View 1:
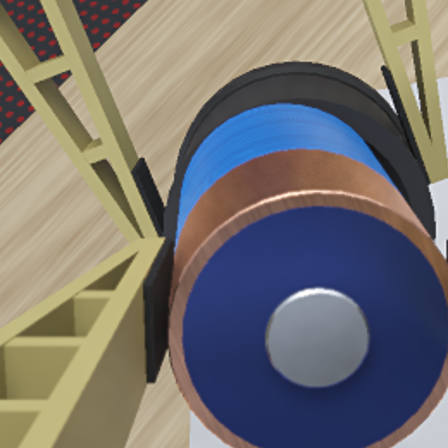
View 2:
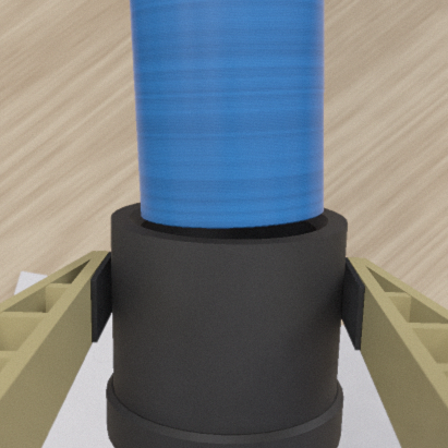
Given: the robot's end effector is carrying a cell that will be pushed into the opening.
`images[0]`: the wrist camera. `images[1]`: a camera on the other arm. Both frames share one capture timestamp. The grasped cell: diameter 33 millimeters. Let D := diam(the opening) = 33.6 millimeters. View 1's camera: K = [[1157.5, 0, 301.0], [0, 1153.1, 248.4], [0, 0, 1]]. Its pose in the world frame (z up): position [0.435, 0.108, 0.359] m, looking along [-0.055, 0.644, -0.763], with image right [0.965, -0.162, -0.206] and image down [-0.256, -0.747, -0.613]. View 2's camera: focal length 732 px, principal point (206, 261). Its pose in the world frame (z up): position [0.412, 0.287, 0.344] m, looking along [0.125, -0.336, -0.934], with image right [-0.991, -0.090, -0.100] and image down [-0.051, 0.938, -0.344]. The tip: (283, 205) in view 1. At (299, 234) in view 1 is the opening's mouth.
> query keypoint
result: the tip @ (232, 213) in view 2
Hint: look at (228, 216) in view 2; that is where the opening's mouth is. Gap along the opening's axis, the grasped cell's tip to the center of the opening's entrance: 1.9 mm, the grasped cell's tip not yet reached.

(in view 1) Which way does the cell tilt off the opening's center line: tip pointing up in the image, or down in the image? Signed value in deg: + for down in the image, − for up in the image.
-1
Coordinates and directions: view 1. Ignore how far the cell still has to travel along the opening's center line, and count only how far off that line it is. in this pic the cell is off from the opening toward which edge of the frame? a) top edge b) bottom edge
a
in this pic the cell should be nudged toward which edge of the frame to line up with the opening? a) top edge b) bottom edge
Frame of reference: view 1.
b
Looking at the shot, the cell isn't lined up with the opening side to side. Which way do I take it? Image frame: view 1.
Right
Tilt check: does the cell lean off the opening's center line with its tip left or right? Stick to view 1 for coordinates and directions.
left
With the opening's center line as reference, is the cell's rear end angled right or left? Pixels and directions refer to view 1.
right
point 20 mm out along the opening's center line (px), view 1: (301, 267)
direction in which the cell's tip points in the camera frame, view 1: [-0.08, -0.27, 0.96]
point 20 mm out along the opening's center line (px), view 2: (231, 109)
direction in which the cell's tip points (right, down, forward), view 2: [0.03, 0.97, 0.22]
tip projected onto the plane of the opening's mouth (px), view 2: (231, 223)
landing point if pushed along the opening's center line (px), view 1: (283, 202)
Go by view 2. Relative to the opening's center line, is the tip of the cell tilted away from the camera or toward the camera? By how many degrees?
2 degrees toward
